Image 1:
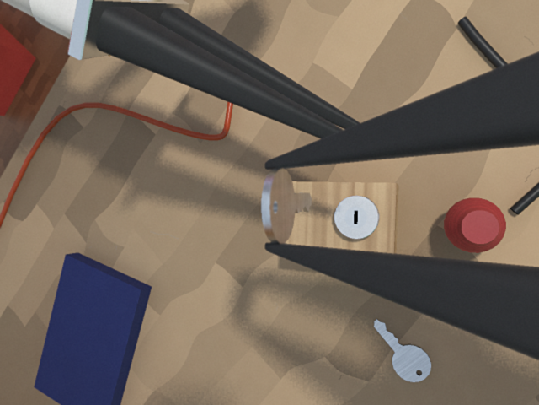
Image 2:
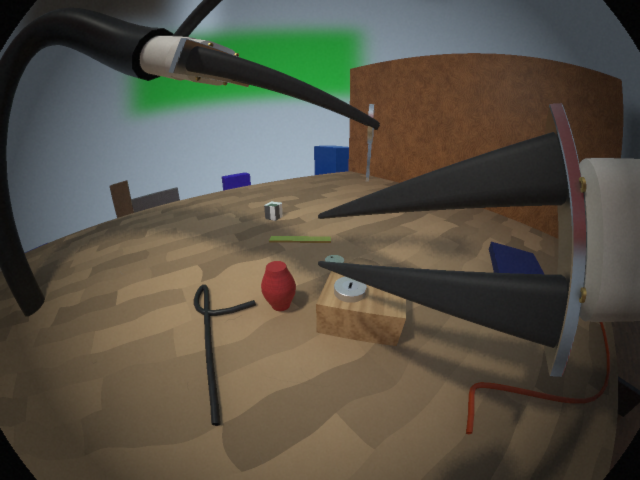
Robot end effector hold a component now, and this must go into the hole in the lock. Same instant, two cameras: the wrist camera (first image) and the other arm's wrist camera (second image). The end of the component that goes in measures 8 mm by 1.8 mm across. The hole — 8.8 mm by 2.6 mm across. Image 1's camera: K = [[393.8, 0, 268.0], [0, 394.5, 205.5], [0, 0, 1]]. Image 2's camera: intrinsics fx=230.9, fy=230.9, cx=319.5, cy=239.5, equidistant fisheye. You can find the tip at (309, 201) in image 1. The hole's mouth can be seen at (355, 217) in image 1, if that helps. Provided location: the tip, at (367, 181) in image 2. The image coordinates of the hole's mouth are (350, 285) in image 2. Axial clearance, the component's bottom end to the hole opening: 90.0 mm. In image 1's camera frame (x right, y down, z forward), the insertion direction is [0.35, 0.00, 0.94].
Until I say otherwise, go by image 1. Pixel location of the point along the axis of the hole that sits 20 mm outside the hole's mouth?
(351, 218)
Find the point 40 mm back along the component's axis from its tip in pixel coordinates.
(276, 206)
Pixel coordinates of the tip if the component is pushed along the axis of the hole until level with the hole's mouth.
(344, 203)
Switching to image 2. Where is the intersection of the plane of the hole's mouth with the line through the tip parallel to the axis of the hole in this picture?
(357, 293)
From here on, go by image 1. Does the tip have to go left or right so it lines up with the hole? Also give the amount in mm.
right, 6.9 mm
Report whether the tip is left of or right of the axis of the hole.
left
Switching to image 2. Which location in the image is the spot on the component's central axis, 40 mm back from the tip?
(371, 119)
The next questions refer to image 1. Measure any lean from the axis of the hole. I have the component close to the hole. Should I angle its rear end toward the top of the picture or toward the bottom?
Top
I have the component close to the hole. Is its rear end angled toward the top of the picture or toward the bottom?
Bottom
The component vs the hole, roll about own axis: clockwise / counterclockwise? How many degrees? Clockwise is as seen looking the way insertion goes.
counterclockwise, 2.0°
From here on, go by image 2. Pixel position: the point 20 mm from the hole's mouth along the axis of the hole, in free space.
(352, 265)
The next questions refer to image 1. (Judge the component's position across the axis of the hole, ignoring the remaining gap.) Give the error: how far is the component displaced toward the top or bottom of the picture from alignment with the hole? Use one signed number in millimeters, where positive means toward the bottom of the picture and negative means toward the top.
-9.0 mm
